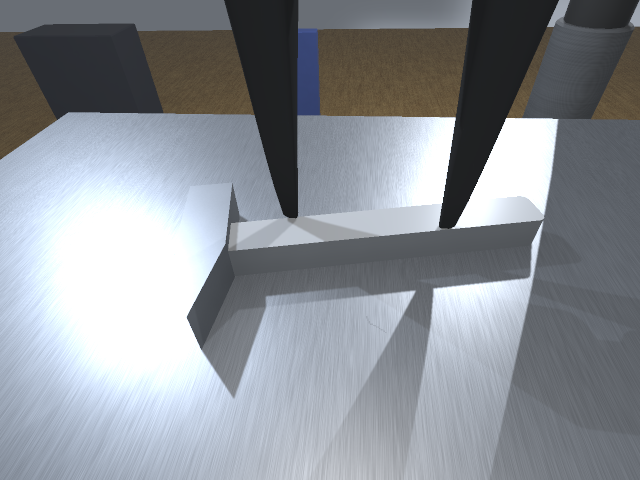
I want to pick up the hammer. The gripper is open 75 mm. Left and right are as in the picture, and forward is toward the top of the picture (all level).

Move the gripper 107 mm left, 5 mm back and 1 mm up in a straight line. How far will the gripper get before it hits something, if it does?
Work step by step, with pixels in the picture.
Path of the gripper's tip: [366, 221] to [163, 230]
Height above the table: 19 mm to 20 mm
After 28 mm, a finger hits the hammer at [228, 211].
Answer: About 28 mm
